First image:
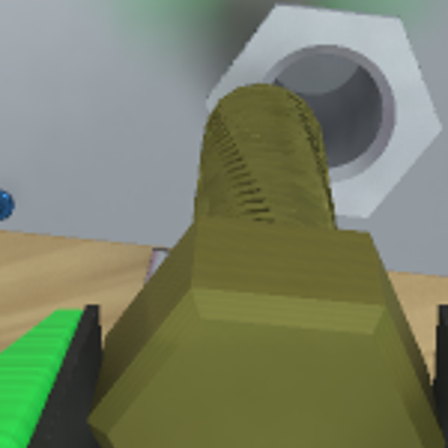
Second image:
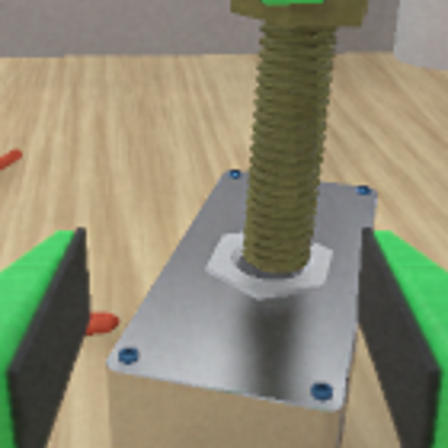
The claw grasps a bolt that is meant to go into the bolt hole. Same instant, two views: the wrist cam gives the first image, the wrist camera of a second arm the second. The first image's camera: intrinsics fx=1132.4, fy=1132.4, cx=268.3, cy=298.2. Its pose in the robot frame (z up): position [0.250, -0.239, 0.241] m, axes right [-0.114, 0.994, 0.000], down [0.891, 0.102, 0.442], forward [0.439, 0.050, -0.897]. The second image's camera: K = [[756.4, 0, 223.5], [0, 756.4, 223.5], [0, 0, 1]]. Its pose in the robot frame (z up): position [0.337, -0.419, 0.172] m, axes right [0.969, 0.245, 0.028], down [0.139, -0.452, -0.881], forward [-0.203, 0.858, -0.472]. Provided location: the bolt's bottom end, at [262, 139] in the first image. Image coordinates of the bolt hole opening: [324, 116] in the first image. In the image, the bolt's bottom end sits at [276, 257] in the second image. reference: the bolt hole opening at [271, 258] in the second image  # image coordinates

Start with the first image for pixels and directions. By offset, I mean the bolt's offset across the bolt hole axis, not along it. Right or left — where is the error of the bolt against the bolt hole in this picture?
Left
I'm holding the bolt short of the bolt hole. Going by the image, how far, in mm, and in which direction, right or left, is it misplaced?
11 mm, left
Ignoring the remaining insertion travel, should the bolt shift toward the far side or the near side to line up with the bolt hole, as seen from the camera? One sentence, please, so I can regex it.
It should shift toward the near side.
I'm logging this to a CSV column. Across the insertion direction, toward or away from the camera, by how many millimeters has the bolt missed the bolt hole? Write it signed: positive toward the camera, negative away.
-1
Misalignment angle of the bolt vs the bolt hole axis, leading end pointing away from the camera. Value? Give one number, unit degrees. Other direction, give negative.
-1
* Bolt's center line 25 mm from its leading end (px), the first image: [263, 197]
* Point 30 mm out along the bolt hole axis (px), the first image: [333, 177]
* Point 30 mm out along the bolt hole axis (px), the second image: [277, 168]
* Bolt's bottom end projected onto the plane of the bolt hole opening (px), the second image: [274, 277]
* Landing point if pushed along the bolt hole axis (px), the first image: [262, 126]
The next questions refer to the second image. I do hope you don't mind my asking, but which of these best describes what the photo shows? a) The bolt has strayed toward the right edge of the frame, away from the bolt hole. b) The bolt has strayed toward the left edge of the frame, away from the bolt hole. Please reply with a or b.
a
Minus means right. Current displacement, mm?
-1 mm
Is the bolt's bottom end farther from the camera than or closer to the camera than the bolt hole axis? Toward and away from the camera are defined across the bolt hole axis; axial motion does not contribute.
Closer
